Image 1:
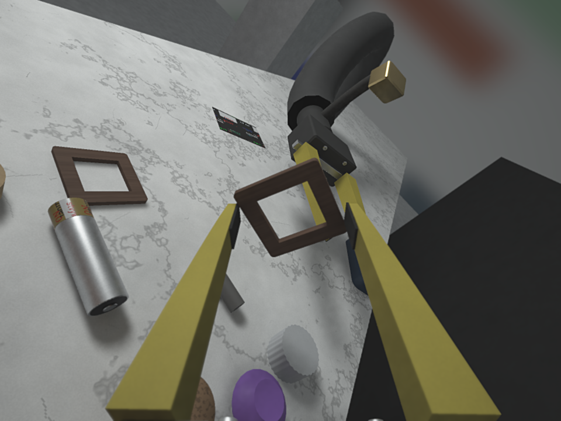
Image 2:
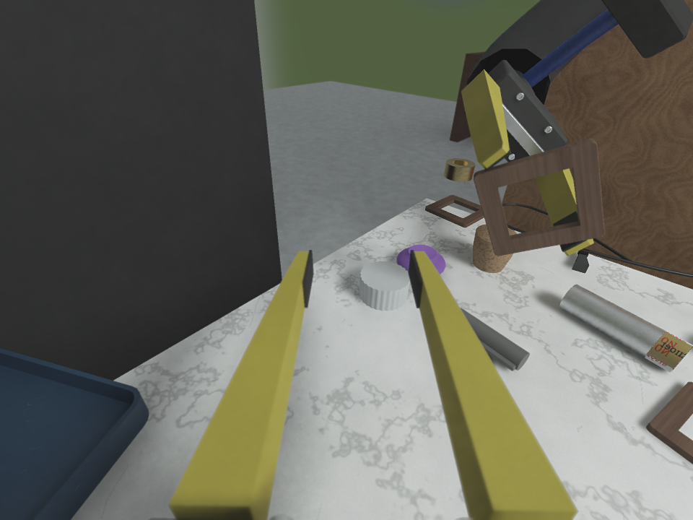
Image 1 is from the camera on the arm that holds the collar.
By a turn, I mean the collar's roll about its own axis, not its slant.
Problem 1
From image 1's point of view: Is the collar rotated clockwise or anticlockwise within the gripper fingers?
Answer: anticlockwise
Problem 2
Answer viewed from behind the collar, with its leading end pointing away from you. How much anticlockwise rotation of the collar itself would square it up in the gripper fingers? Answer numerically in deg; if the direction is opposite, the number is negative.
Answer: -25
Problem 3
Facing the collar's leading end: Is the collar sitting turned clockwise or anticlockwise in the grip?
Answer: clockwise
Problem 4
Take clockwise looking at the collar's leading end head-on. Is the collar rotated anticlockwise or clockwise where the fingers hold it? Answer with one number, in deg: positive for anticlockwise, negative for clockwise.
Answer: -25
